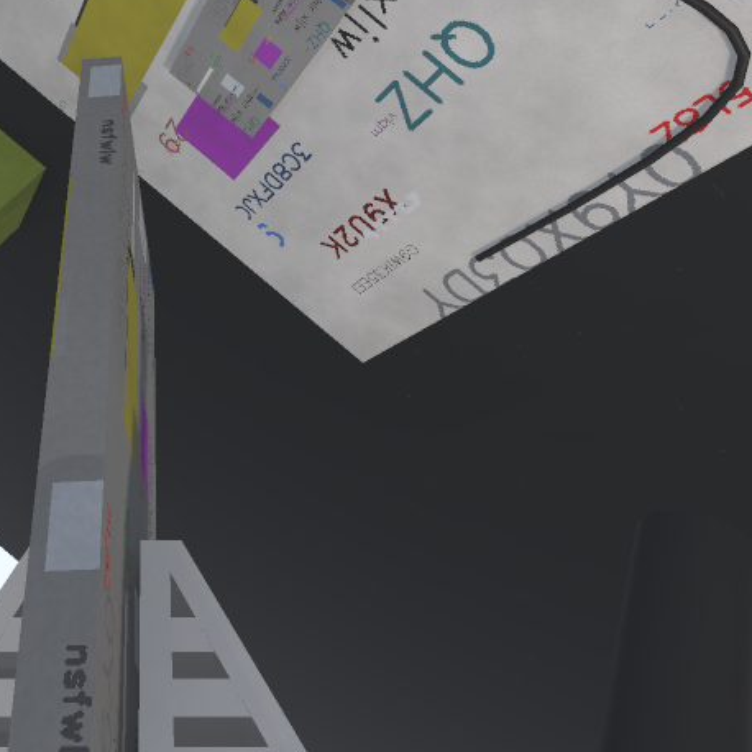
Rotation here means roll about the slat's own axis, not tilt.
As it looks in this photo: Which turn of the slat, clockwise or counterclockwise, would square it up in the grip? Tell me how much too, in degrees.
5.5 deg clockwise
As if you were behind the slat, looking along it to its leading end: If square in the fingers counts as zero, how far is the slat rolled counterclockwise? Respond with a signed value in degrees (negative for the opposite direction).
+5.5
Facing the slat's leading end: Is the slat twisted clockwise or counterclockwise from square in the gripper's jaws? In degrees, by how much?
5.5 deg clockwise
